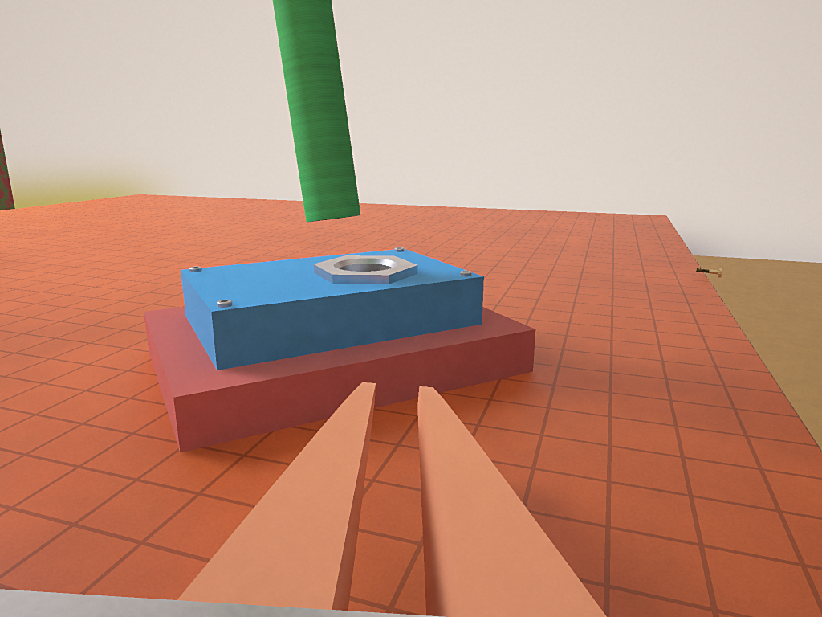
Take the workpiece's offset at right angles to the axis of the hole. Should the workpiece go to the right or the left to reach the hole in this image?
The right

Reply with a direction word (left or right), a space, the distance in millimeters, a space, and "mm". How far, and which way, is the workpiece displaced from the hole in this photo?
left 13.0 mm

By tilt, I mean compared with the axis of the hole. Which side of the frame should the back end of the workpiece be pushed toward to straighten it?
Right

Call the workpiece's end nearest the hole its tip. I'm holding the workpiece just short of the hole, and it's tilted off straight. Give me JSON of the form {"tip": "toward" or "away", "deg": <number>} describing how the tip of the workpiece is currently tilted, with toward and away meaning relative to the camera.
{"tip": "toward", "deg": 8}

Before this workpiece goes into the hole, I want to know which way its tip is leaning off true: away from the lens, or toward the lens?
Toward the lens

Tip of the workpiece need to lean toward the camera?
No
